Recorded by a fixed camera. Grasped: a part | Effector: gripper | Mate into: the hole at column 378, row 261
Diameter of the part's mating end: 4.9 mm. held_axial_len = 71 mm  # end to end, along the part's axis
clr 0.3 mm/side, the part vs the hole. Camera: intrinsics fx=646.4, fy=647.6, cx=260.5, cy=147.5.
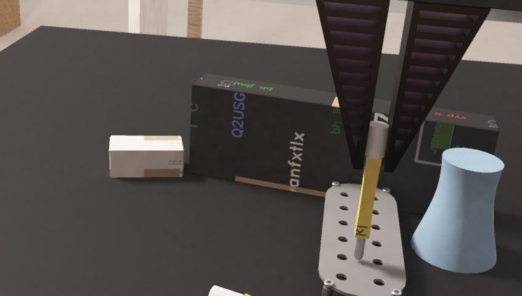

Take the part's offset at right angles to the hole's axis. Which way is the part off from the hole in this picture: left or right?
left
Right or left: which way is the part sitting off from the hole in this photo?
left
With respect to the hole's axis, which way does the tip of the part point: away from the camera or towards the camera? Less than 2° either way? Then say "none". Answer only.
none
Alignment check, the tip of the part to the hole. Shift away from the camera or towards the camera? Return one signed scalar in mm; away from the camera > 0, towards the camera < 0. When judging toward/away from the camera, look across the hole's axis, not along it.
3.0
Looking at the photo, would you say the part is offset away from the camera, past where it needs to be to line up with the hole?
No
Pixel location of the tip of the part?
(358, 258)
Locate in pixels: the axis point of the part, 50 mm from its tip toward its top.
(372, 166)
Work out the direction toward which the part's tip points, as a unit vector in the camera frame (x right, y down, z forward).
[-0.07, 0.92, 0.38]
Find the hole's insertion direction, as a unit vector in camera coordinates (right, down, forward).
[-0.08, 0.92, 0.39]
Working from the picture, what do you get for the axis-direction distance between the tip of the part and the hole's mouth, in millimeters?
1.8 mm
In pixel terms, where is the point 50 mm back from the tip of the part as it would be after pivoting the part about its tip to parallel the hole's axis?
(372, 167)
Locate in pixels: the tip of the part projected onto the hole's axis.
(378, 258)
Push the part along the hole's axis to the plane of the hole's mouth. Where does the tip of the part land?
(357, 261)
